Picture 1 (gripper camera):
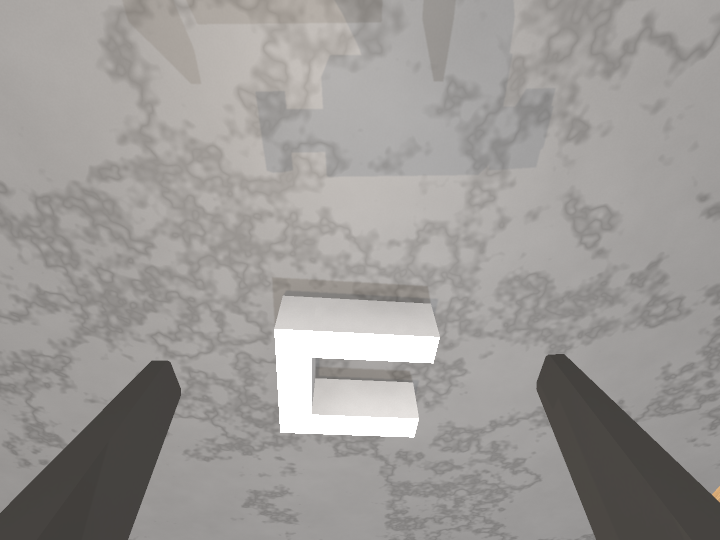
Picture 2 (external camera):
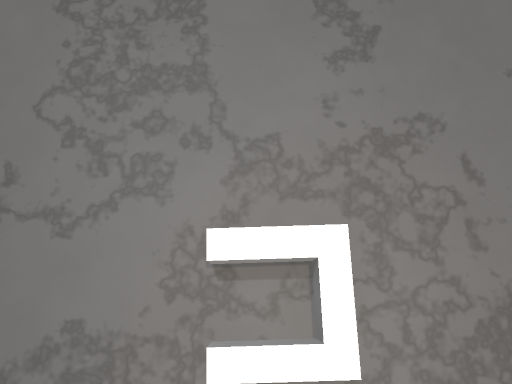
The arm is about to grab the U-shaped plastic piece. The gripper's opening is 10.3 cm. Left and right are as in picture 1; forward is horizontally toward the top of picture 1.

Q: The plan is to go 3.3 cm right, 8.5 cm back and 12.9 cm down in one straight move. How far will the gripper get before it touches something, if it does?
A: About 11.8 cm
